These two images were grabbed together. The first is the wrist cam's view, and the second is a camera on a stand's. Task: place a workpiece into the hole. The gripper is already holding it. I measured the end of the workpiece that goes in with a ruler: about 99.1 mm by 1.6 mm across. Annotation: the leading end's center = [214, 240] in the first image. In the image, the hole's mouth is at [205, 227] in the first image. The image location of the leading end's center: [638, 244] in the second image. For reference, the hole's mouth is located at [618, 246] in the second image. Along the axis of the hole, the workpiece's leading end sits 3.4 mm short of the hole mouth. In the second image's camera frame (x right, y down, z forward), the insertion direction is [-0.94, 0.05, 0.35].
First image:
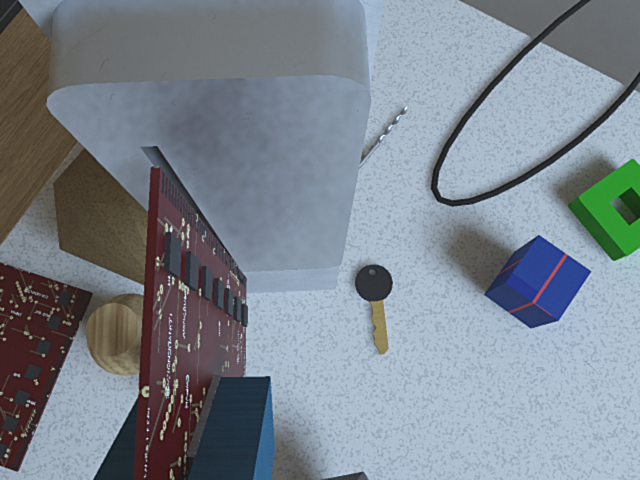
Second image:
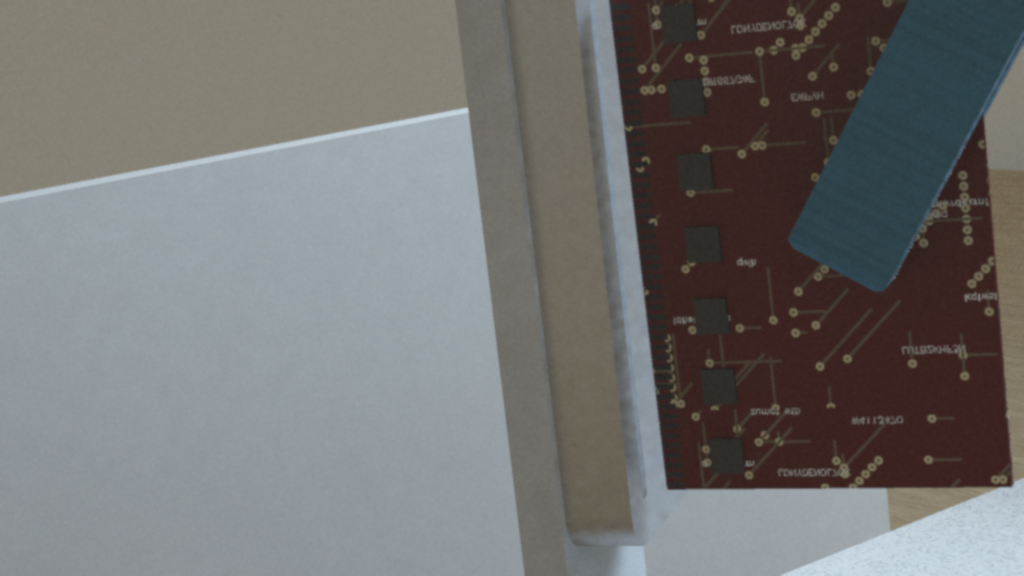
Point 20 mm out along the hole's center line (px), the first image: [205, 308]
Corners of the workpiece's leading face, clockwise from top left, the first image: [155, 171], [164, 171], [245, 275], [240, 276]
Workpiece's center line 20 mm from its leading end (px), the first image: [212, 322]
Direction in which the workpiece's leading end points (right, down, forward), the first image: [-0.02, -0.97, 0.25]
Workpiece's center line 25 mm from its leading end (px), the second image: [765, 237]
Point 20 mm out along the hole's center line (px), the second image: [719, 241]
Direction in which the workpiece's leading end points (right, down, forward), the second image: [-0.93, 0.04, 0.37]
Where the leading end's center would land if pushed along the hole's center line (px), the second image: [621, 244]
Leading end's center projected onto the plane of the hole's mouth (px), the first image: [214, 226]
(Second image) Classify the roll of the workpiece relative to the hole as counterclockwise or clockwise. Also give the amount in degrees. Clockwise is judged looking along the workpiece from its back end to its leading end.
Counterclockwise, 1.3°
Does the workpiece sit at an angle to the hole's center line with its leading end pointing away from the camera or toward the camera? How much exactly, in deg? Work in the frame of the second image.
Away, 1.4°
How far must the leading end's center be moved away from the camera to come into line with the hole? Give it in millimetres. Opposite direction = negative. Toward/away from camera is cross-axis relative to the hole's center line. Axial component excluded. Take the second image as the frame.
-2
